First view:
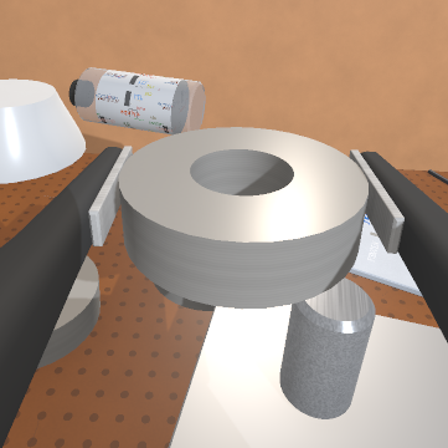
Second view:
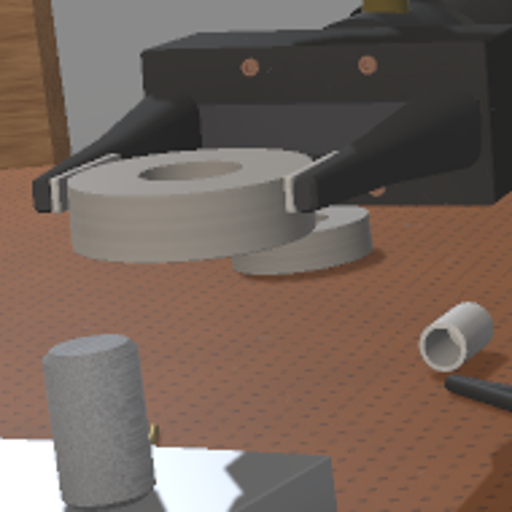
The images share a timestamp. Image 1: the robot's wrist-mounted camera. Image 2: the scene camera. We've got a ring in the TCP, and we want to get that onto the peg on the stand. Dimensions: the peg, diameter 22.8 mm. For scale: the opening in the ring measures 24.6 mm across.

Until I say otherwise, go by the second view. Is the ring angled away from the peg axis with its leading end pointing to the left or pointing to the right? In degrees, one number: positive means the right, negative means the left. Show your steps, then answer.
Leading end at x=195, y=235
10 mm back along its center line: x=192, y=193
If it were straight, that would be at x=190, y=193
The difference has a component of 2.0 px to the right
At about 4.28 px/mm, that's 2.0 / 4.28 = 0.5 mm
Its upper end leans asin(0.5 / 10) = 3° that way, so its leading end points to the left
Answer: -3
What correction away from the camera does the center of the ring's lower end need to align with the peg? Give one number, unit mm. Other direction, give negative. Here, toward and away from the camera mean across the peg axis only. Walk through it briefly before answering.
The second view: leading end at x=195, y=235, peg at x=89, y=344
The first view: leading end at x=239, y=225, peg at x=335, y=295
Let g be the gap along the axis, d the offset away from the second view's camera, and s the offset to the right in the second view
s ≈ 28.2 mm
In the second view it looks 21.4 mm out along the axis: 0.98 g + 0.22 d - 0.01 s = 21.4
In the first view it looks -25.8 mm across the axis (right is positive): 0.75 d - 0.66 s = -25.8
Solving: g = 24.3 mm, d = -9.6 mm
Answer: 9.6
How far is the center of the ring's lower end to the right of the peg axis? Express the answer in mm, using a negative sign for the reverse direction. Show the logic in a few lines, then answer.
Leading end at x=195, y=235, peg at x=89, y=344
Gap along the axis ≈ 24.3 mm
Pushed straight on, it lands at x=208, y=335
Its miss has a component of 119.9 px to the right
Scale that way ≈ 4.26 px/mm
Offset = 119.9 / 4.26 = 28.1 mm
Answer: 28.1
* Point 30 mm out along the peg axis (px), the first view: x=355, y=204
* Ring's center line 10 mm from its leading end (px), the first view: x=240, y=190
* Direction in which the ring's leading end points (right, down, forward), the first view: [-0.01, 0.92, 0.40]
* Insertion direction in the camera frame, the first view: [-0.06, 0.91, 0.40]
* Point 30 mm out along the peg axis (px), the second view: x=72, y=222
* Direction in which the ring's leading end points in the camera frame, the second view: [0.06, 0.99, 0.11]
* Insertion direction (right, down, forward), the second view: [0.11, 0.99, 0.10]
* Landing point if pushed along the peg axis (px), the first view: x=232, y=300
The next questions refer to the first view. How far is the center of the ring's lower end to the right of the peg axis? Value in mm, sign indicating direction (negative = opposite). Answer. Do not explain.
-27.6
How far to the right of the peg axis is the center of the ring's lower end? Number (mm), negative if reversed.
-27.6
